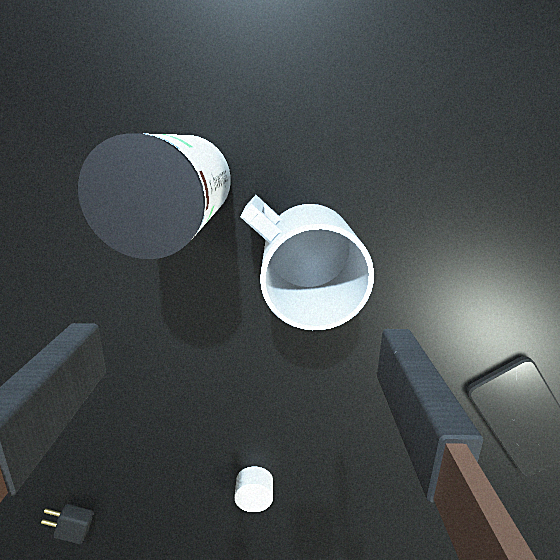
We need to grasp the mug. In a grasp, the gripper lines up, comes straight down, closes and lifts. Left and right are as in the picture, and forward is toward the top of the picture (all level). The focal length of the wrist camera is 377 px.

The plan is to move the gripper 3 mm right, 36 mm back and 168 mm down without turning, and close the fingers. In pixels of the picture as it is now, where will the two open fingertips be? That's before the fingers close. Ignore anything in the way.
(215, 272) and (322, 274)

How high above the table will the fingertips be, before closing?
62 mm

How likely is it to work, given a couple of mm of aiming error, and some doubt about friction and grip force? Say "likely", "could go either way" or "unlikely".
likely
